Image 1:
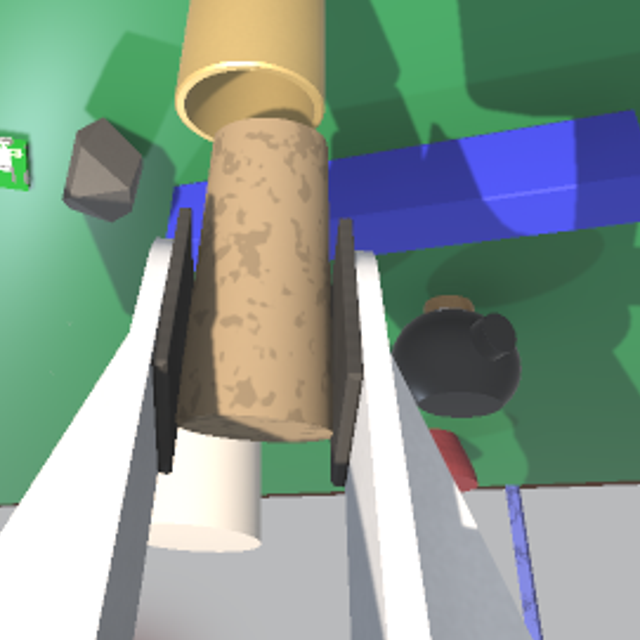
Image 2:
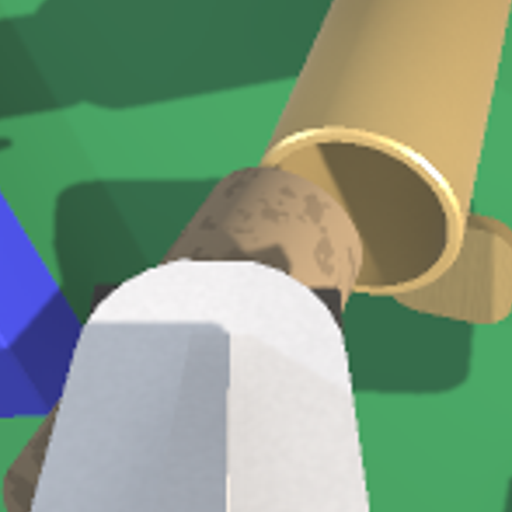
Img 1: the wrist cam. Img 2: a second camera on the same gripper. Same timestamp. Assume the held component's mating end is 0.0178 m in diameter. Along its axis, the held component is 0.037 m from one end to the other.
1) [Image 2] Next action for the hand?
Swing the held component's back end 6° right, pivoting on its tip. Move the held component 0.006 m right and 0.005 m toward the camera. Then slide it straight in.
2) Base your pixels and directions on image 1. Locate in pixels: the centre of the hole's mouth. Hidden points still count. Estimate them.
(249, 110)
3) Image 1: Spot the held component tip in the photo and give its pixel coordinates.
(270, 145)
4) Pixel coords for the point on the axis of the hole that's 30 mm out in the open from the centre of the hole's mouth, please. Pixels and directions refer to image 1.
(232, 327)
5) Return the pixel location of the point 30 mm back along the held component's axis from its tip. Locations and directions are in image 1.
(257, 367)
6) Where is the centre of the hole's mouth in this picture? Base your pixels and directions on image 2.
(354, 216)
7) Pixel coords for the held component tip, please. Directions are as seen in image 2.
(283, 233)
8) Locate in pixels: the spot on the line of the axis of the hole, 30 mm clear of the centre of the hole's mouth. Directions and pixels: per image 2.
(270, 473)
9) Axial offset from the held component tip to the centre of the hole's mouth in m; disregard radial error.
0.001 m
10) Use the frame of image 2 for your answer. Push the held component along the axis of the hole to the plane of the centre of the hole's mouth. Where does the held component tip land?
(286, 226)
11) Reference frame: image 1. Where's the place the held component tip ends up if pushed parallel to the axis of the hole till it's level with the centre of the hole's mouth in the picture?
(270, 138)
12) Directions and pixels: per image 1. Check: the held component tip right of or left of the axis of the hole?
Right
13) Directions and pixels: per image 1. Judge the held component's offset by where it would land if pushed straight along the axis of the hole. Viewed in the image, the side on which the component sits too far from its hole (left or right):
Right
